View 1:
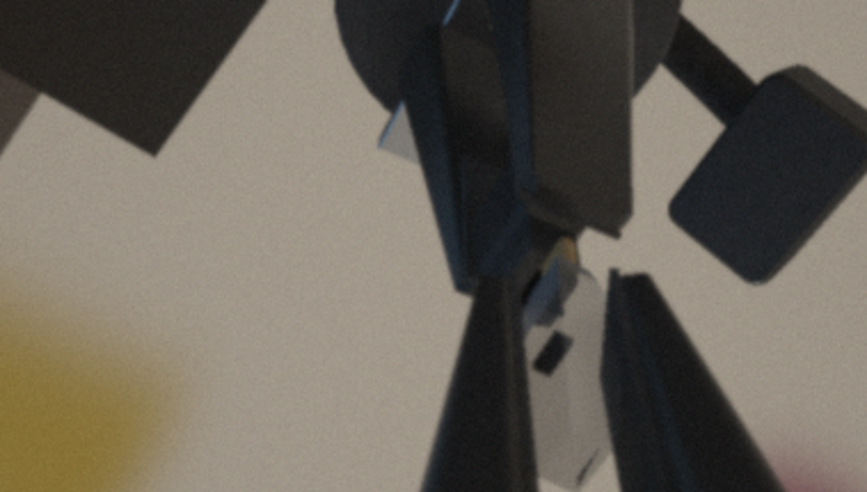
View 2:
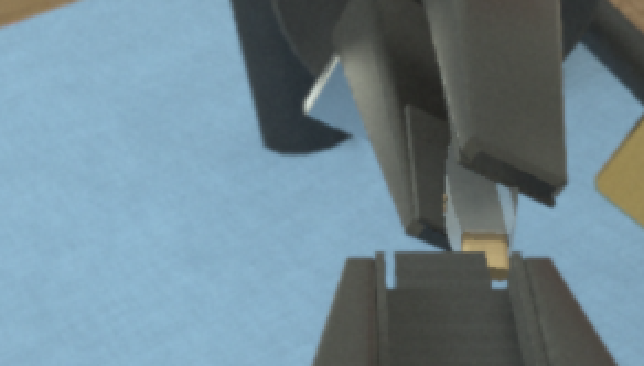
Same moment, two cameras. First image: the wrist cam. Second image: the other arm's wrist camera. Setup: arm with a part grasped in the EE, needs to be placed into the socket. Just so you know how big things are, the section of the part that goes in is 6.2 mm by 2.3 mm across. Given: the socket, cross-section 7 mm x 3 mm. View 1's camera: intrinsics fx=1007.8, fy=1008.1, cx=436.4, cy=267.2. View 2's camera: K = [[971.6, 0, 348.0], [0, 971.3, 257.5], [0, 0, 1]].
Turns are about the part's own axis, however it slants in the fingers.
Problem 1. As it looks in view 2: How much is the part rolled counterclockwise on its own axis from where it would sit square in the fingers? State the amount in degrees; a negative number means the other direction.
28.6

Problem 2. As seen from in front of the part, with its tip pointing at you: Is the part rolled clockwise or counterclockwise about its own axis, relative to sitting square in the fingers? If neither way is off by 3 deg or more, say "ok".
Counterclockwise
